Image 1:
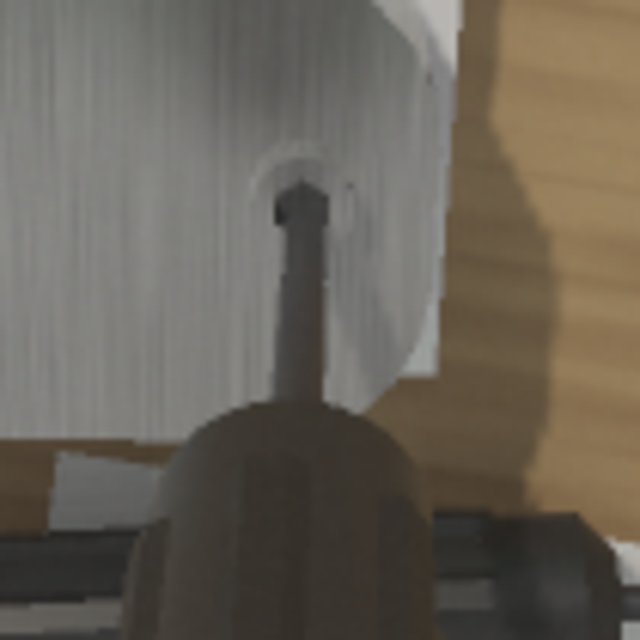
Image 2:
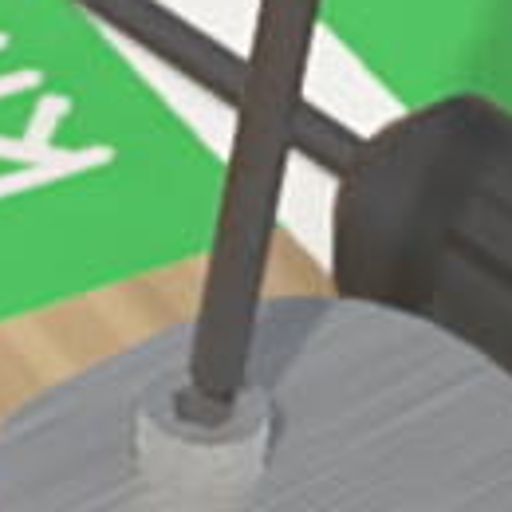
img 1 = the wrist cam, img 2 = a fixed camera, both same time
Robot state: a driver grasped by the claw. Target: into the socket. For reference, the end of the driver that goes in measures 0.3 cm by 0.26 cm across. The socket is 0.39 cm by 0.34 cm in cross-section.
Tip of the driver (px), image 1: [305, 227]
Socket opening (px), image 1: [301, 210]
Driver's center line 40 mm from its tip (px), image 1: [289, 554]
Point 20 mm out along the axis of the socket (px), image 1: [307, 331]
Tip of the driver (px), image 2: [214, 379]
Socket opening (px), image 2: [205, 404]
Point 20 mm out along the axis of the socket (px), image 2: [235, 100]
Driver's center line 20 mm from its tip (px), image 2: [275, 72]
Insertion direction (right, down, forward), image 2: [-0.05, 0.75, 0.66]
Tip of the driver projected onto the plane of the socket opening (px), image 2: [212, 396]
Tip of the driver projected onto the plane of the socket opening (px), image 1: [305, 220]
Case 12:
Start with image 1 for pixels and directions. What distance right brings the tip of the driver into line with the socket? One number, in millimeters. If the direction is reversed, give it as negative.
0
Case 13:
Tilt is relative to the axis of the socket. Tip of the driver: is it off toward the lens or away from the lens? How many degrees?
Toward the lens, 4.0°
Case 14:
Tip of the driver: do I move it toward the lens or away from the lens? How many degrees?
Away from the lens, 4.0°
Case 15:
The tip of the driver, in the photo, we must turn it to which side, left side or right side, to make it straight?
left
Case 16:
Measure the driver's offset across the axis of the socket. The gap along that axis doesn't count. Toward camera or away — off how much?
1 mm away from the camera.
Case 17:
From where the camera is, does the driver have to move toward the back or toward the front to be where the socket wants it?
front
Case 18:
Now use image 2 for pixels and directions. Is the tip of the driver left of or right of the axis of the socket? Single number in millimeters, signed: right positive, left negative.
0
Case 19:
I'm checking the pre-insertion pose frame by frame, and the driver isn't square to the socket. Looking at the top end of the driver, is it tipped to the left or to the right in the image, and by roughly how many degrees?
To the right, about 4.4°
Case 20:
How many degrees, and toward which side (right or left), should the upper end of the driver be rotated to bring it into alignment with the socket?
4.4° to the left
